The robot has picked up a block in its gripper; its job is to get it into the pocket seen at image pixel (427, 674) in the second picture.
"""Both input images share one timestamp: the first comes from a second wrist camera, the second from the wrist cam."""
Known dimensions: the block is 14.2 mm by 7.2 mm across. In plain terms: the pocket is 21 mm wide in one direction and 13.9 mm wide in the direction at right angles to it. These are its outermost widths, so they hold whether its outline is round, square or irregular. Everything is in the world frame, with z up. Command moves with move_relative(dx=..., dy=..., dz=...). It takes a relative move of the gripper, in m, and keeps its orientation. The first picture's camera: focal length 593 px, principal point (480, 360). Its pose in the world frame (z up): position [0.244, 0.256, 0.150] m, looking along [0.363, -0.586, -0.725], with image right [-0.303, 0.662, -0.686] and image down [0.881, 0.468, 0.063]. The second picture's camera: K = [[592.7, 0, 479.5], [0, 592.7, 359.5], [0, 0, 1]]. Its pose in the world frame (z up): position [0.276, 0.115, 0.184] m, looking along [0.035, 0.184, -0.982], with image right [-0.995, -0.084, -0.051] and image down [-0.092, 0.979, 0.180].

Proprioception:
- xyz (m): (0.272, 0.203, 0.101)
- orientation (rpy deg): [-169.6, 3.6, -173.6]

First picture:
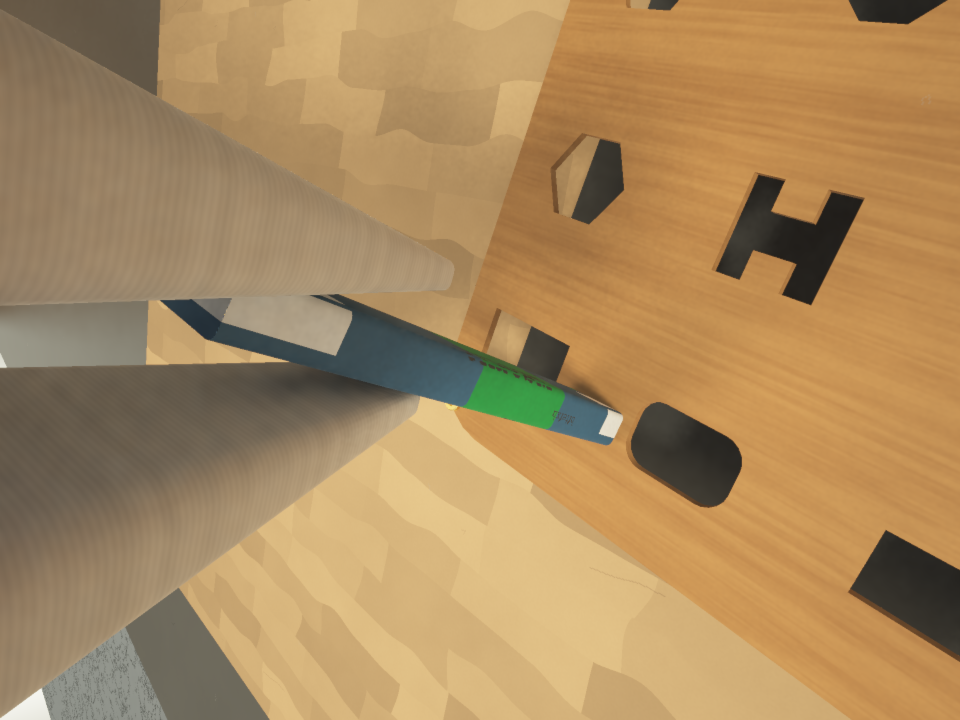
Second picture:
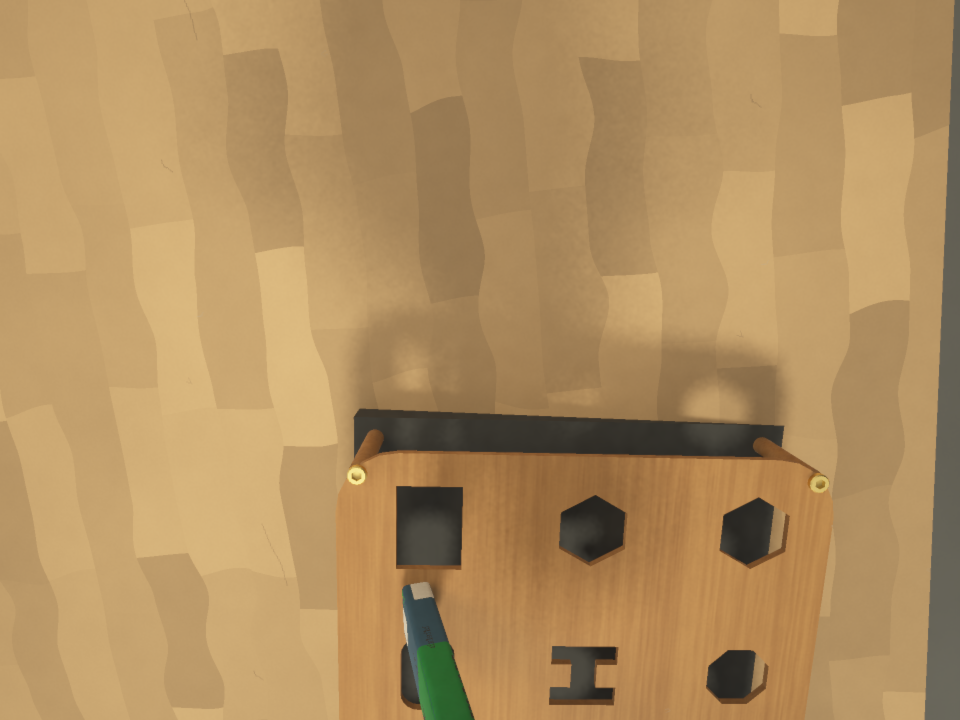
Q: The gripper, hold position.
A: move_relative(dx=0.000, dy=0.000, dz=0.000)
